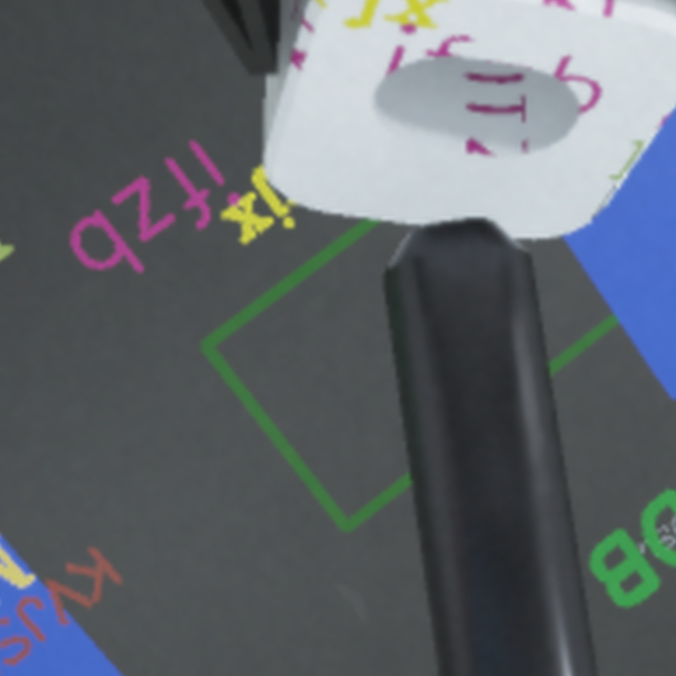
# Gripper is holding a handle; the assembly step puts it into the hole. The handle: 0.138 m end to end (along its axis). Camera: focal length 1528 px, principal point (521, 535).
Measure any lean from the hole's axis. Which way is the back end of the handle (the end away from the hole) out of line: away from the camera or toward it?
Away from the camera

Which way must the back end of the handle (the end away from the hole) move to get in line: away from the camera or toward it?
Toward it

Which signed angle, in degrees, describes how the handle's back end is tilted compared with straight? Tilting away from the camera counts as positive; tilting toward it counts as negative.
+8.9°

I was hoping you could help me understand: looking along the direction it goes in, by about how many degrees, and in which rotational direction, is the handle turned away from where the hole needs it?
17.8° counterclockwise

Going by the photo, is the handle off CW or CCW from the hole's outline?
It's off 17.8° CCW.

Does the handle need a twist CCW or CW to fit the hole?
It needs a 17.8° twist CW.

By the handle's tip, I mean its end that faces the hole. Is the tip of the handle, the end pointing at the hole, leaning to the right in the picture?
No

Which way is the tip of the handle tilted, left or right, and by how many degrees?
Left, 7.0 degrees

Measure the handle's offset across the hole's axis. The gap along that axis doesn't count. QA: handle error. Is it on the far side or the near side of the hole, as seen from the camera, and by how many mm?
Far side, 7.3 mm

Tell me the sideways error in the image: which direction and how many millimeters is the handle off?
Left, 2.7 mm

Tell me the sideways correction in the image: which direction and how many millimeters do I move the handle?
Right, 2.7 mm
